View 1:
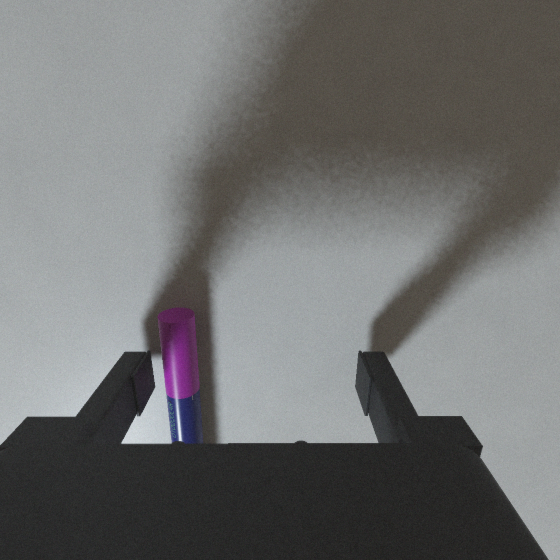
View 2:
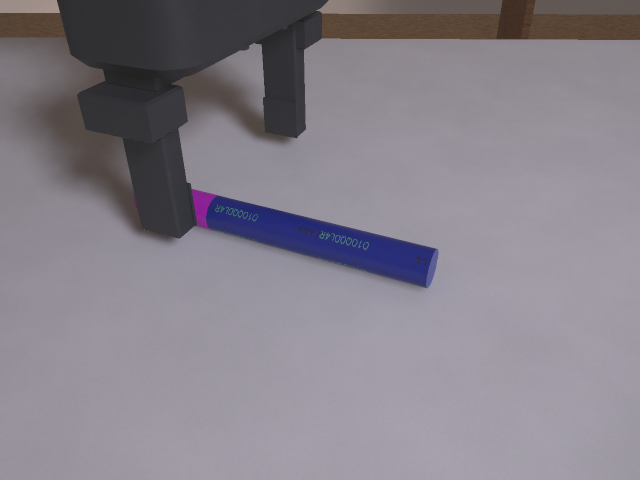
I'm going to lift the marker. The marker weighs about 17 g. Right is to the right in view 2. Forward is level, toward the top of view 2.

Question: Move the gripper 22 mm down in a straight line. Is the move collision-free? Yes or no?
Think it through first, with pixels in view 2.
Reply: Path of the gripper's tip: (235, 172) to (239, 209)
Height above the table: 9 mm to -13 mm
After 10 mm, a finger hits the table at (267, 147).
Answer: No
